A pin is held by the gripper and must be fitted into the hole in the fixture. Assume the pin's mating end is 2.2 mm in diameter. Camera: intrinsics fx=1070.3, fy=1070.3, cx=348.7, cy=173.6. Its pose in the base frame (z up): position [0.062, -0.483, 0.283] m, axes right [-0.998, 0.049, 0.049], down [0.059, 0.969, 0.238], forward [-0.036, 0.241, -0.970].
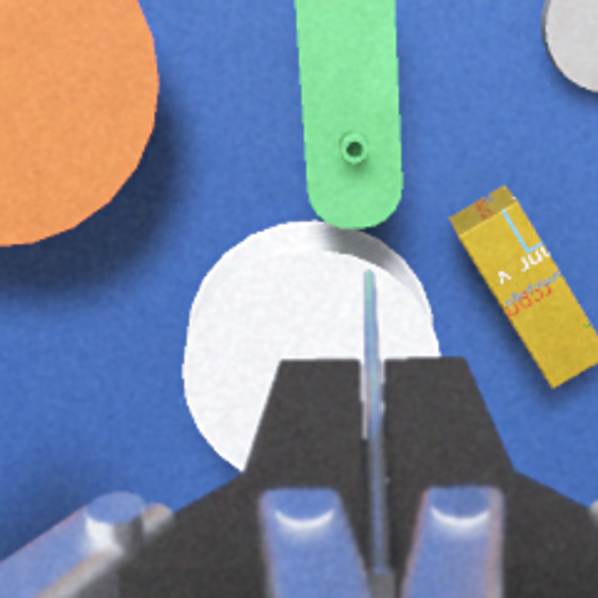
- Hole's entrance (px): [354, 149]
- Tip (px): [368, 269]
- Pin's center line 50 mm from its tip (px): [374, 431]
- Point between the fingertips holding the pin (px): [372, 431]
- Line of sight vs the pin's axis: 21 deg
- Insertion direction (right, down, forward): [-0.05, -0.24, 0.97]
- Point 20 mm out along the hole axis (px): [360, 170]

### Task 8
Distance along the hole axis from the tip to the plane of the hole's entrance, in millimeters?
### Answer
Unclear when looking along the axis: probably 69 to 95 mm. A side view would help.
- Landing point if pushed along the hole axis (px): [345, 154]

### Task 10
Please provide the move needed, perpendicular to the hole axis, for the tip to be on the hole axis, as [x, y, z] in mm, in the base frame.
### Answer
[-2.3, -0.9, 0.0]

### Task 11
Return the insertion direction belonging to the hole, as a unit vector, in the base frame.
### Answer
[0.00, 0.00, -1.00]

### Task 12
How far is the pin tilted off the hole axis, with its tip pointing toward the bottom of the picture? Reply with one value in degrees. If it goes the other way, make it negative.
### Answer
-2

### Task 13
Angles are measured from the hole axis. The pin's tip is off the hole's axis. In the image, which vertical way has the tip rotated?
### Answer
Up

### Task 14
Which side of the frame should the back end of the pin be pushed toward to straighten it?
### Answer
Right

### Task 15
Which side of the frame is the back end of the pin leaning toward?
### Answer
Left

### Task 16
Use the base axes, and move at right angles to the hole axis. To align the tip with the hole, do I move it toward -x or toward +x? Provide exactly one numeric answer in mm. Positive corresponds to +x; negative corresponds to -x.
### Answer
-2.3

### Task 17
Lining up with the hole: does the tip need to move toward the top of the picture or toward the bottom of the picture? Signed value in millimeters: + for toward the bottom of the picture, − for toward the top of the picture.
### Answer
-1.0

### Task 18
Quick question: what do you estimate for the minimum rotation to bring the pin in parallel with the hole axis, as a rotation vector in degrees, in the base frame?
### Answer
[2, -3, 0]
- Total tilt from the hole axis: 4 deg
